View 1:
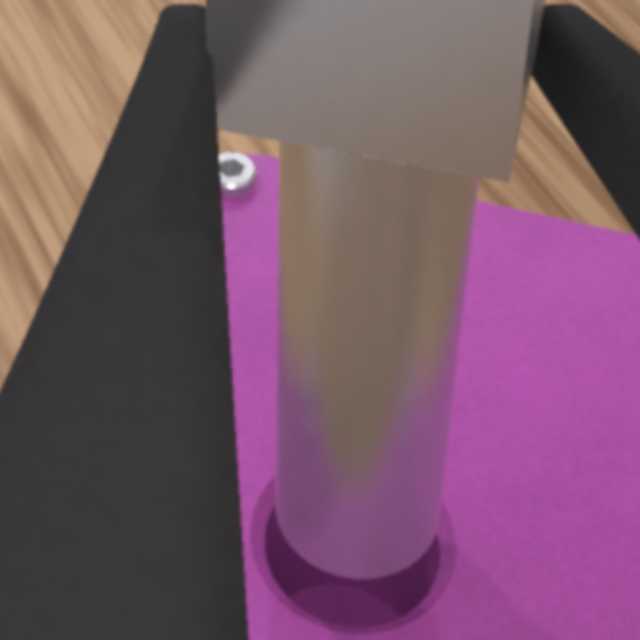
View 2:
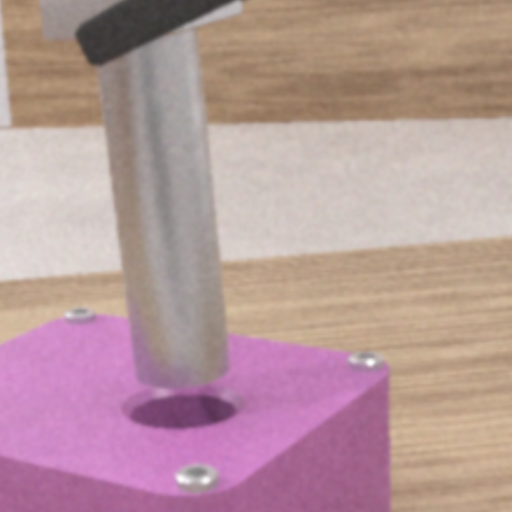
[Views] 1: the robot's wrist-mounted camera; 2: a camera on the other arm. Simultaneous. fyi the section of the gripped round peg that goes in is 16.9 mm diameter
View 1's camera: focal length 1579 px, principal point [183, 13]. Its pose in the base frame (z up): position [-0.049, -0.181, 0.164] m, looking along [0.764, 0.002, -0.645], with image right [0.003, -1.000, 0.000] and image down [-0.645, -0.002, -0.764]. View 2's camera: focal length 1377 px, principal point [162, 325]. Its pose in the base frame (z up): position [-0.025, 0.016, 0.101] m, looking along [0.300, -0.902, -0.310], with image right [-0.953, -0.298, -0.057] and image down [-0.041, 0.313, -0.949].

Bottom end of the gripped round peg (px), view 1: [357, 505]

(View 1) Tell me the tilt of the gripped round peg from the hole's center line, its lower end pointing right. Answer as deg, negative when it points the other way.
2

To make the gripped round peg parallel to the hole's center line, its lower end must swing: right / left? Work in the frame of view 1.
Left
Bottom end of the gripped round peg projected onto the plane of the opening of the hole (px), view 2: [185, 405]
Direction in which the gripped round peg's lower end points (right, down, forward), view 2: [0.11, 0.94, 0.32]
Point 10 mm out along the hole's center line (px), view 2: [179, 351]
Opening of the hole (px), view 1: [352, 537]
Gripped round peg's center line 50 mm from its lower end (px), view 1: [379, 148]
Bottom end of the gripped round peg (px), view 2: [183, 370]
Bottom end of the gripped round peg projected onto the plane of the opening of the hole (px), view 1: [352, 540]

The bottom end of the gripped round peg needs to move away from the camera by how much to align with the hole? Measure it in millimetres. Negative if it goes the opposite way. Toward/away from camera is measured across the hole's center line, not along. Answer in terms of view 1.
0.4
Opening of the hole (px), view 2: [182, 405]

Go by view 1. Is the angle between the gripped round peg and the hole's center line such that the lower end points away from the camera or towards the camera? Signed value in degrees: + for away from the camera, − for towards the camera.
-2

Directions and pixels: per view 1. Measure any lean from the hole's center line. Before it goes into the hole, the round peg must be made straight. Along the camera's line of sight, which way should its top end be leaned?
Toward the camera
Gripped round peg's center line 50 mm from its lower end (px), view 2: [151, 84]
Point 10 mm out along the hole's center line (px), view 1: [359, 483]
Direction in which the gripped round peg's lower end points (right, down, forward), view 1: [0.03, 0.79, 0.61]
